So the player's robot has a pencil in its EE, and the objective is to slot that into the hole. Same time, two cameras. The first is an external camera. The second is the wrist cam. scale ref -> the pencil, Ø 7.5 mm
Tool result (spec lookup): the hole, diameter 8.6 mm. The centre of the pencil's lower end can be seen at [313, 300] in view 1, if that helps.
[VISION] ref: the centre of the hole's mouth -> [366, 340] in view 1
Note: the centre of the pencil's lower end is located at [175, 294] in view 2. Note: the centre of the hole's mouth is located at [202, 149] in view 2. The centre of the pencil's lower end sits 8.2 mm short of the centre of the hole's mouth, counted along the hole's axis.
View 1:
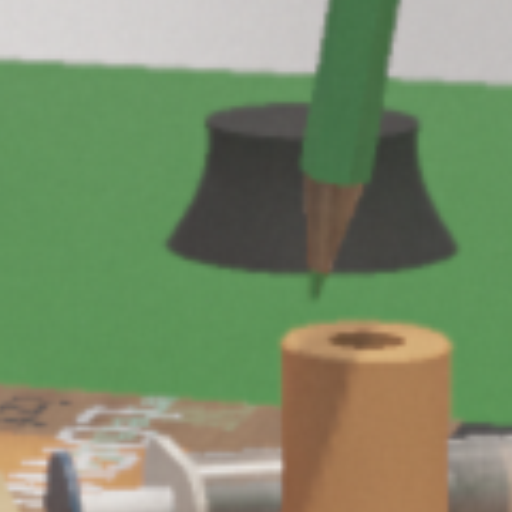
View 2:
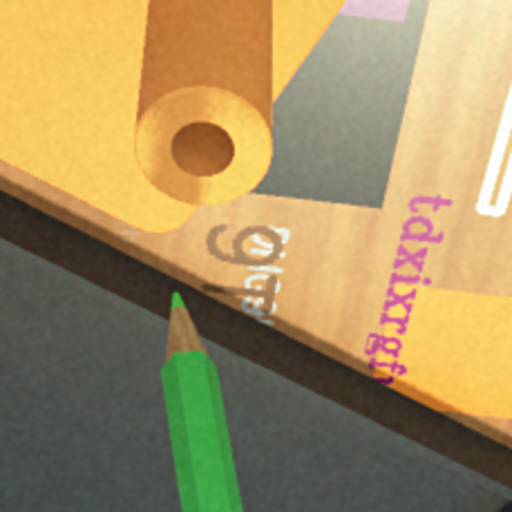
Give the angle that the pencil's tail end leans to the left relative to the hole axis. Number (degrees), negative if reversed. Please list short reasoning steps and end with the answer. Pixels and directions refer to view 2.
Leading end at [175, 294]
30 mm back along its center line: [203, 460]
If it were straight, that would be at [165, 447]
The difference has a component of 39.2 px to the right
At about 7.89 px/mm, that's 39.2 / 7.89 = 5.0 mm
Its tail end leans asin(5.0 / 30) = 10° that way, so its leading end points to the left
=> -10
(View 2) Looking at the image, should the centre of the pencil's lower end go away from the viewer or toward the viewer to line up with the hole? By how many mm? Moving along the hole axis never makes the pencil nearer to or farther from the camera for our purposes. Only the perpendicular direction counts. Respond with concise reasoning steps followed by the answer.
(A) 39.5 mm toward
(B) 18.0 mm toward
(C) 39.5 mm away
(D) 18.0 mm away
View 2: leading end at [175, 294], hole at [202, 149]
View 1: leading end at [313, 300], hole at [366, 340]
Let g be the gap along the axis, d the offset away from view 2's camera, and s the offset to the right in view 2
s ≈ -2.4 mm
In view 2 it looks 19.5 mm out along the axis: 0.56 g + 0.83 d + 0.01 s = 19.5
In view 1 it looks 4.1 mm out along the axis: 0.97 g - 0.22 d - 0.04 s = 4.1
Solving: g = 8.2 mm, d = 18.0 mm
=> B
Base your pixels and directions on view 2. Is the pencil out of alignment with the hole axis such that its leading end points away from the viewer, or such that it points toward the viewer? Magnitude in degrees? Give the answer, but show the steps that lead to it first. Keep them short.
Leading end at [175, 294]
30 mm back along its center line: [203, 460]
If it were straight, that would be at [165, 447]
The difference has a component of 13.8 px away from the viewer
At about 5.59 px/mm, that's 13.8 / 5.59 = 2.5 mm
Its tail end leans asin(2.5 / 30) = 5° that way, so its leading end points toward the viewer
=> toward, 5°
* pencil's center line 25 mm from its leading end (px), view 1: [351, 73]
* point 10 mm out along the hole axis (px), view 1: [367, 250]
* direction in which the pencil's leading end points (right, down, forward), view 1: [-0.14, 0.96, 0.24]
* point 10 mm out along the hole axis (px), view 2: [200, 195]
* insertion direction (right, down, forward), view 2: [0.00, -0.77, 0.64]
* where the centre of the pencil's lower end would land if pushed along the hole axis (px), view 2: [178, 257]
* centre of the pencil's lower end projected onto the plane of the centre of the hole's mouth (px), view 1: [313, 376]
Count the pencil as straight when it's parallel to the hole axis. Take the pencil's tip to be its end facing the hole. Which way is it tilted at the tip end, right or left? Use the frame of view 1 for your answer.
left
